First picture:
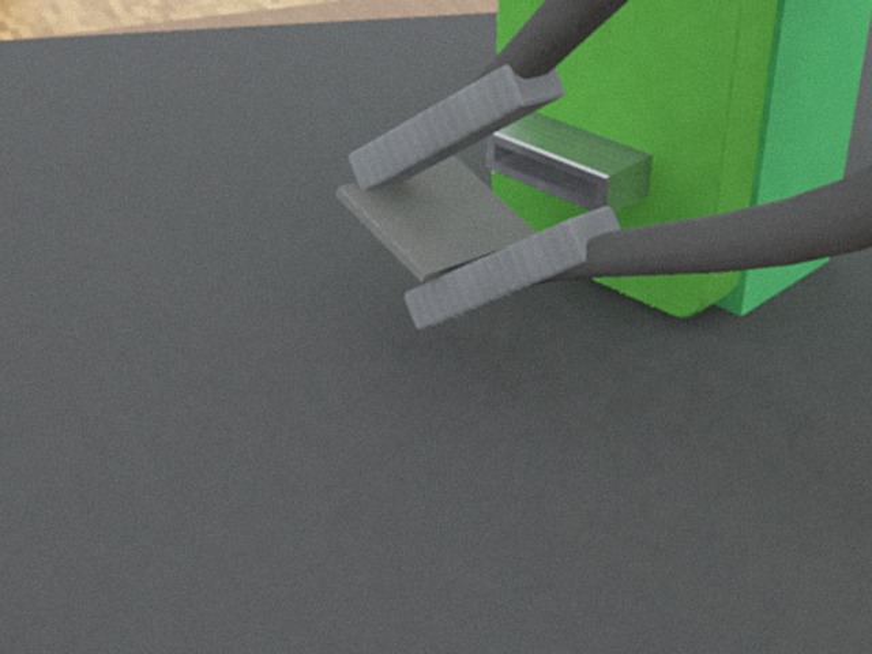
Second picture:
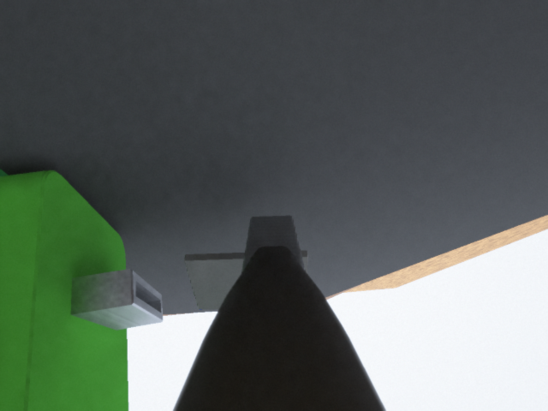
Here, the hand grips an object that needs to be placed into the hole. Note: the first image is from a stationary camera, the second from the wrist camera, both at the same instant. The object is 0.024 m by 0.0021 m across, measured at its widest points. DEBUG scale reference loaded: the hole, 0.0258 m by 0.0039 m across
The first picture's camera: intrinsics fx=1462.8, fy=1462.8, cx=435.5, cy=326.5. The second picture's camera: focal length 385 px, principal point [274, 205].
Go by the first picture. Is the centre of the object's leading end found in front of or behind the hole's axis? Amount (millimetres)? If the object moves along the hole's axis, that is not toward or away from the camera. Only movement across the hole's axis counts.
Behind, 3.4 mm
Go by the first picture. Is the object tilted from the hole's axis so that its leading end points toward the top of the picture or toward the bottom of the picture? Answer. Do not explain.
Down
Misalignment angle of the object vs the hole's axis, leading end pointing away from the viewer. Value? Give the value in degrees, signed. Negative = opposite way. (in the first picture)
+6.7
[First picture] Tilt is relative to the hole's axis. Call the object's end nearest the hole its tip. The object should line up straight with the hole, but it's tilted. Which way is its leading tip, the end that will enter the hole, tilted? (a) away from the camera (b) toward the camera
a
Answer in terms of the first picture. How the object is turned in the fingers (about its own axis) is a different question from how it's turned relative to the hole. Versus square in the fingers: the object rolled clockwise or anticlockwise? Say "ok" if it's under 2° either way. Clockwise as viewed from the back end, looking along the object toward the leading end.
Anticlockwise
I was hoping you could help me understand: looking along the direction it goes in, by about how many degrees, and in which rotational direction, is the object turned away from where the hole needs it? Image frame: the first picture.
21.7° clockwise
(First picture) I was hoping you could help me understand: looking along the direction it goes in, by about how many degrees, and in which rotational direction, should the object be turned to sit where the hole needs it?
21.7° counterclockwise
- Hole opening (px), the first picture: [543, 172]
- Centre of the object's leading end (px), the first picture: [495, 198]
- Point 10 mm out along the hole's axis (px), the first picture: [509, 188]
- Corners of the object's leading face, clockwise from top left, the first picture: [455, 155], [540, 235], [535, 243], [451, 163]
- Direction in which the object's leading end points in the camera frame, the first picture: [0.66, -0.26, 0.71]
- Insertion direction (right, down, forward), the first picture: [0.70, -0.36, 0.62]
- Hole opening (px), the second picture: [149, 298]
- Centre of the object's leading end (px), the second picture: [192, 284]
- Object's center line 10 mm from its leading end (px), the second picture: [227, 282]
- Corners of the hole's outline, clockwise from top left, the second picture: [135, 280], [160, 300], [161, 313], [135, 296]
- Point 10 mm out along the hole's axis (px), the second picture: [187, 292]
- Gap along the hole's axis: 11.2 mm
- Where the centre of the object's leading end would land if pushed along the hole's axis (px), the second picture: [151, 290]
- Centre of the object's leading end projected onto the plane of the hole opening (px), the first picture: [533, 181]
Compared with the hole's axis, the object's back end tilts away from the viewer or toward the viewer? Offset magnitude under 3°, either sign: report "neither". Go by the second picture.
Toward
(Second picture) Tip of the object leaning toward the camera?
No
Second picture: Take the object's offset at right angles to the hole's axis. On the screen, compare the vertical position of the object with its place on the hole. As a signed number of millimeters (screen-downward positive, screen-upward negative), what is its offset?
-2.0 mm
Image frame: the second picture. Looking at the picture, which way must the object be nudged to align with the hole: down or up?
Down
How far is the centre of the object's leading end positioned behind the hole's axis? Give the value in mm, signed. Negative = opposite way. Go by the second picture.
+2.9
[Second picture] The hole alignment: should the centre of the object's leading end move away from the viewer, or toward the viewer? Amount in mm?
Toward, 2.9 mm
